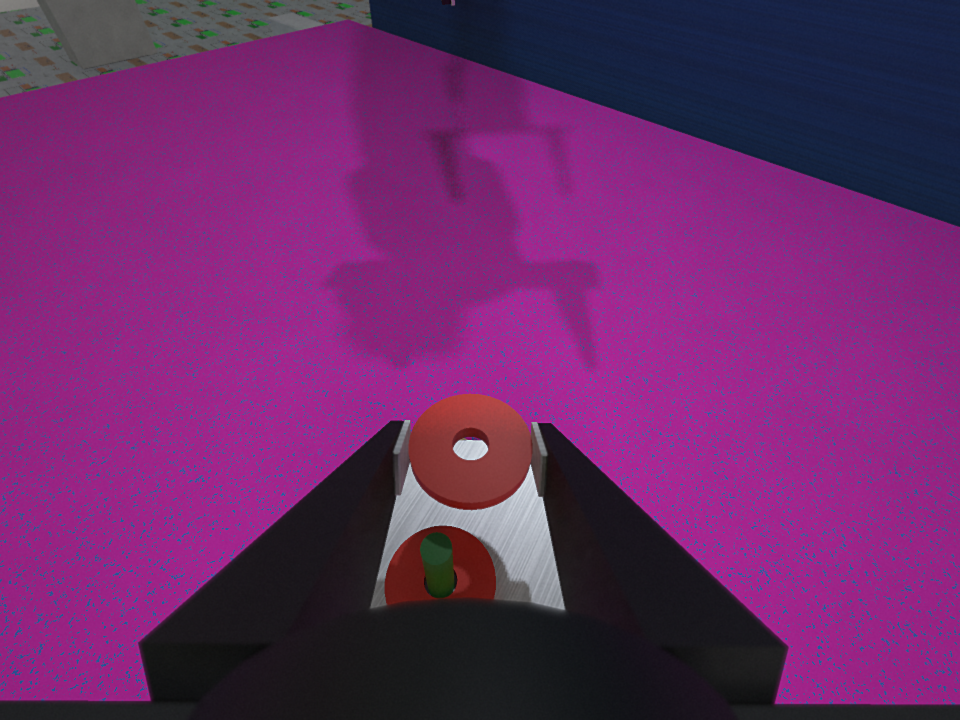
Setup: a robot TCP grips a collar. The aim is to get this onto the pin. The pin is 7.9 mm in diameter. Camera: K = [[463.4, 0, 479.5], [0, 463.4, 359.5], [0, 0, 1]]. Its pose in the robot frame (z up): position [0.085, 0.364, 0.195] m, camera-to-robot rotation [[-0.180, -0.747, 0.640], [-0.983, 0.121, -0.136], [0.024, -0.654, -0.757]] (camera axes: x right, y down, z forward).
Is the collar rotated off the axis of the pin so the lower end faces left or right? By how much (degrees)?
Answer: 0 degrees
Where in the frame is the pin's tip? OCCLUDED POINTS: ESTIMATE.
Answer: (436, 548)
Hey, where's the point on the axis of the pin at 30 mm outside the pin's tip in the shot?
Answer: (429, 495)
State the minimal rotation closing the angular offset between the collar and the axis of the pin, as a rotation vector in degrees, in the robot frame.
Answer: [0, 0, 0]
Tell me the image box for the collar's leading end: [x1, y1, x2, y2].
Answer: [410, 403, 530, 510]
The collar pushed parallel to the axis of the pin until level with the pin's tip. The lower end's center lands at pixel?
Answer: (470, 464)
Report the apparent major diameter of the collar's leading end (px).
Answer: 120 px
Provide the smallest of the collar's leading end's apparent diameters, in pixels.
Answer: 106 px
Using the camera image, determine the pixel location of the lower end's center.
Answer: (470, 452)
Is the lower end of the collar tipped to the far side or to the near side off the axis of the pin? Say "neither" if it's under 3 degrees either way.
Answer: neither
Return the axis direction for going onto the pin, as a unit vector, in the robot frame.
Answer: [0.00, 0.00, -1.00]
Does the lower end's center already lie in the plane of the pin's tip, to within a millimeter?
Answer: No
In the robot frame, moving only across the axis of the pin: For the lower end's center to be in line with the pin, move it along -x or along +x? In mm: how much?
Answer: -x, 21.1 mm
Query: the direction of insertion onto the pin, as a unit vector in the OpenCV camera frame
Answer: [-0.02, 0.65, 0.76]
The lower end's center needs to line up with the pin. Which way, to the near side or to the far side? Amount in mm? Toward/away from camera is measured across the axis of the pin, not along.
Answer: Near side, 22.2 mm
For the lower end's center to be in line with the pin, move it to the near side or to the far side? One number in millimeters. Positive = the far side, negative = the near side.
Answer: -22.2
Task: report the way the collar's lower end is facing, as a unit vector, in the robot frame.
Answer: [0.00, 0.00, -1.00]
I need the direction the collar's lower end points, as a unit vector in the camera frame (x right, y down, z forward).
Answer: [-0.02, 0.65, 0.76]
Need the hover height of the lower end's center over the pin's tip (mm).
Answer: 6.6 mm
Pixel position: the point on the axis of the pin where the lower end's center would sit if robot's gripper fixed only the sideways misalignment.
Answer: (434, 538)
